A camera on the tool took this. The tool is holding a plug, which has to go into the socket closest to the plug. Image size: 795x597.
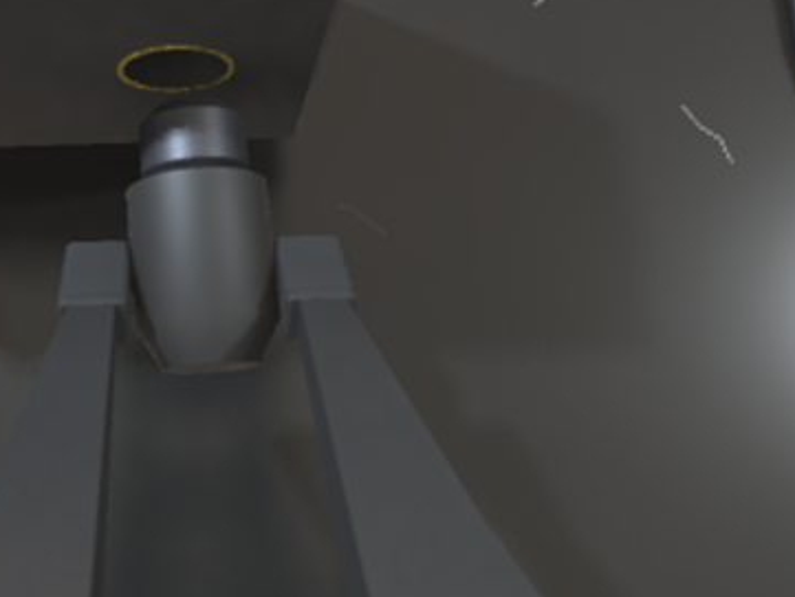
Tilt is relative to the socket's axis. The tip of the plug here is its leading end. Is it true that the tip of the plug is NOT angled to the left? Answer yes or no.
no
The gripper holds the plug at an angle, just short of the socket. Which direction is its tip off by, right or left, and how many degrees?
Left, 3 degrees
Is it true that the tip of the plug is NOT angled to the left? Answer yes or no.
no
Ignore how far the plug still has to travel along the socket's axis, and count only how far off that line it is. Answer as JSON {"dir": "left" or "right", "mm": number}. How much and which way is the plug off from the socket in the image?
{"dir": "right", "mm": 2.3}
